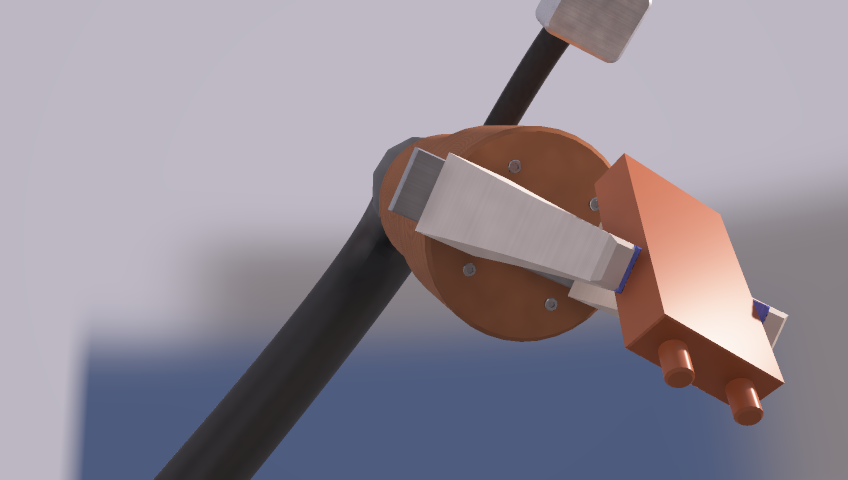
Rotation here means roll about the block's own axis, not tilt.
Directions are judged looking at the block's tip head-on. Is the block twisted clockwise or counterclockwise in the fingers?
clockwise
